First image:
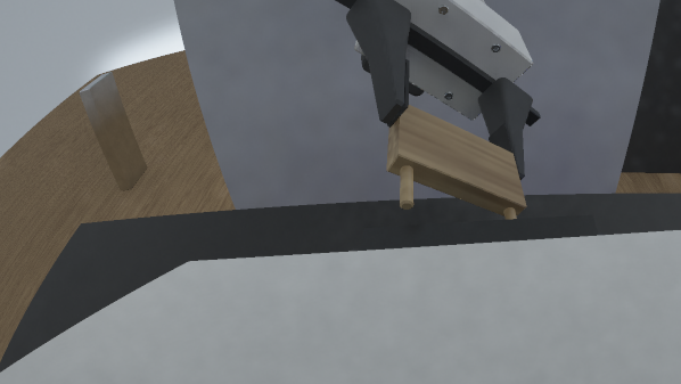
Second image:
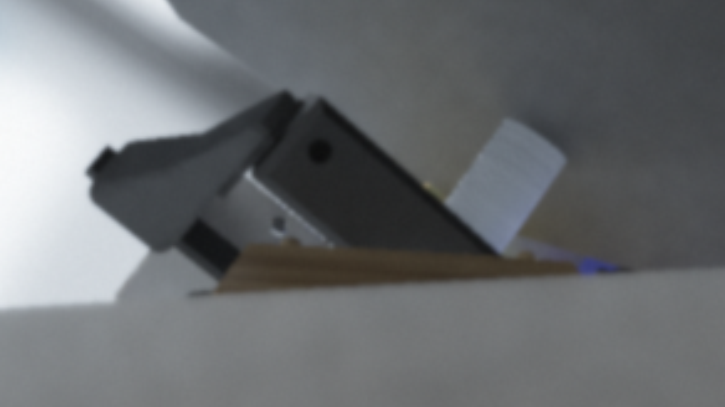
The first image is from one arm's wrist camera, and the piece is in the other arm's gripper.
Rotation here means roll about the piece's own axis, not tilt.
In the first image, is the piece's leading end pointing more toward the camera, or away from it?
Toward
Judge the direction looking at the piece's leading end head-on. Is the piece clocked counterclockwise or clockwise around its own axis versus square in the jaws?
Counterclockwise
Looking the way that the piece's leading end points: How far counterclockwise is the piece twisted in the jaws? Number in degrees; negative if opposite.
-7
